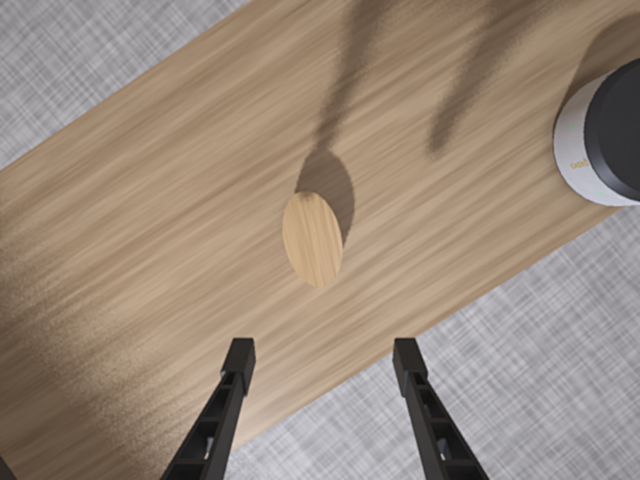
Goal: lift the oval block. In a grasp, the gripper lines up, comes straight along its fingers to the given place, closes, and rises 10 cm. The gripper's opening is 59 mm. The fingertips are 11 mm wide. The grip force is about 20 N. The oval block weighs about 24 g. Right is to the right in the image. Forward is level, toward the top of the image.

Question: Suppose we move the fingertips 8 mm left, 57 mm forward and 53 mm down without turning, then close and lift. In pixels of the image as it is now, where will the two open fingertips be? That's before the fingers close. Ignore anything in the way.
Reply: [258, 218] and [360, 218]

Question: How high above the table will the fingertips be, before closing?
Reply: 35 mm

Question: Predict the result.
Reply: The fingers miss it, and close on air.

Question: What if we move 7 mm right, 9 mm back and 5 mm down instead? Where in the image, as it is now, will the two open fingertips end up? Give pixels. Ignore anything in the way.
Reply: [272, 364] and [405, 364]

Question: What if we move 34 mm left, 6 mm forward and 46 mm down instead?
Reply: [211, 308] and [315, 308]
